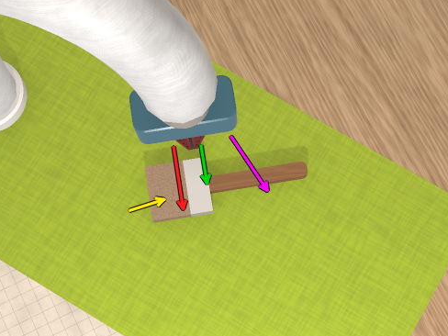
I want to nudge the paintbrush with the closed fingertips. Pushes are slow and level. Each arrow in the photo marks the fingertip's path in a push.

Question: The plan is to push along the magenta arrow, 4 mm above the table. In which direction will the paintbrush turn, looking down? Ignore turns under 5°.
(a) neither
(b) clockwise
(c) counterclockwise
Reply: b

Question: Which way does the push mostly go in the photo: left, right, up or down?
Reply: down

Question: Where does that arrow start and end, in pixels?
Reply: From (231, 136) to (267, 190)
